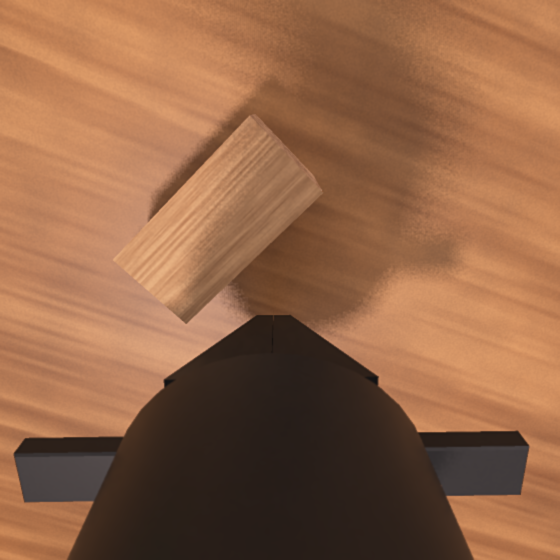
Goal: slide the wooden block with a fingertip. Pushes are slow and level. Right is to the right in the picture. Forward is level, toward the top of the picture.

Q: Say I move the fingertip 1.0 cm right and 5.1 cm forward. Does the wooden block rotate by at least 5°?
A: Yes
